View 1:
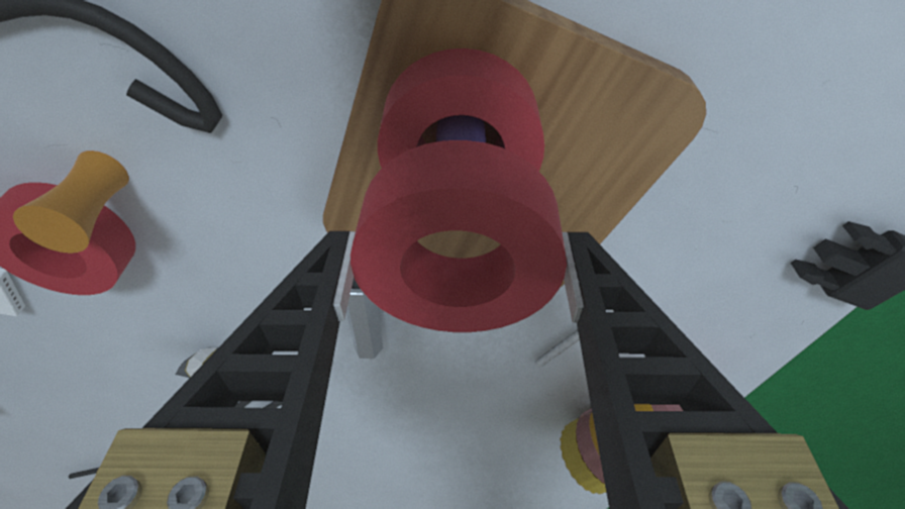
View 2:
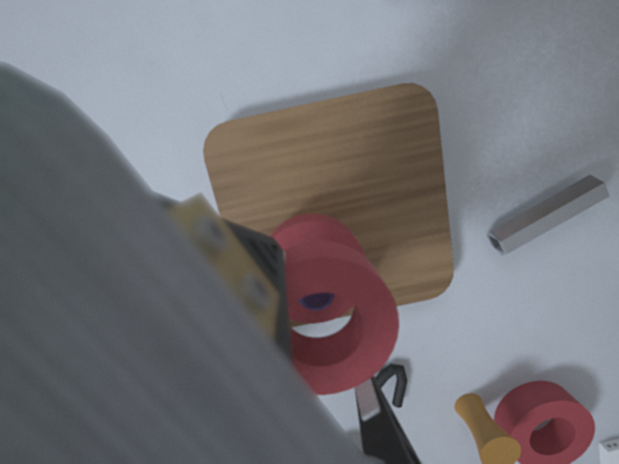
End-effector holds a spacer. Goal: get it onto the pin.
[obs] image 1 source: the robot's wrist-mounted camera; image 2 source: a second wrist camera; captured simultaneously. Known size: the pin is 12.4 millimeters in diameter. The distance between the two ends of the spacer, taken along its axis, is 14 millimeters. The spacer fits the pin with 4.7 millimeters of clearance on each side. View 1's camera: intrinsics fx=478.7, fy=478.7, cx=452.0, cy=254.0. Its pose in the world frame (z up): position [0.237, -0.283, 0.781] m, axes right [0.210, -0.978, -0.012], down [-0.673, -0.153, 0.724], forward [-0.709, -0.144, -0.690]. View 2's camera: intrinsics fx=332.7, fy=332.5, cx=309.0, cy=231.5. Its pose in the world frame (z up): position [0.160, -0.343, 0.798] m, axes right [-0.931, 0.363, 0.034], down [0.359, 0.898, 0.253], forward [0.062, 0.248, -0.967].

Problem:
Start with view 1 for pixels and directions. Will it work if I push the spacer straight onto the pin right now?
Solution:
Yes. It's lined up and straight, so slide it straight on.
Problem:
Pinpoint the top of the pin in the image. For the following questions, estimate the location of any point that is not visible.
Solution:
(460, 202)
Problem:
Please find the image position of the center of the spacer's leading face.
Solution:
(459, 222)
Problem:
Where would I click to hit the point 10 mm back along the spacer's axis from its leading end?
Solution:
(458, 257)
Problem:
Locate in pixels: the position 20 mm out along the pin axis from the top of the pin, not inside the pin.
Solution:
(460, 271)
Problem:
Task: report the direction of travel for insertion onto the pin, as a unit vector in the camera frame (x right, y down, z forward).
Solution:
[0.01, -0.72, 0.69]
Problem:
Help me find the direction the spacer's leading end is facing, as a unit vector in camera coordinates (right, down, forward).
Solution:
[0.04, -0.73, 0.68]
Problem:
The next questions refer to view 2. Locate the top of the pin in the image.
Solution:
(316, 295)
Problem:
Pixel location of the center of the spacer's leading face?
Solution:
(318, 305)
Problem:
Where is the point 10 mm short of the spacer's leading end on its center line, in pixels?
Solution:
(321, 322)
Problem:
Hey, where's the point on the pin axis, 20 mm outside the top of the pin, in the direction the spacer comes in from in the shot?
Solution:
(320, 329)
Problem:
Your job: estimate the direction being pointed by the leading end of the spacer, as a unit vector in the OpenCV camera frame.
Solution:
[-0.06, -0.27, 0.96]
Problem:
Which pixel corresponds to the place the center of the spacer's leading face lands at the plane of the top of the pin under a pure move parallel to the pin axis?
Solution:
(316, 295)
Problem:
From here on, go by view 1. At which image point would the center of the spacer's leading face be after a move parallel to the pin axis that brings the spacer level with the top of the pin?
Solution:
(459, 203)
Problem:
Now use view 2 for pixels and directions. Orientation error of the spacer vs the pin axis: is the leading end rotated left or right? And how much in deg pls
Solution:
left, 1°
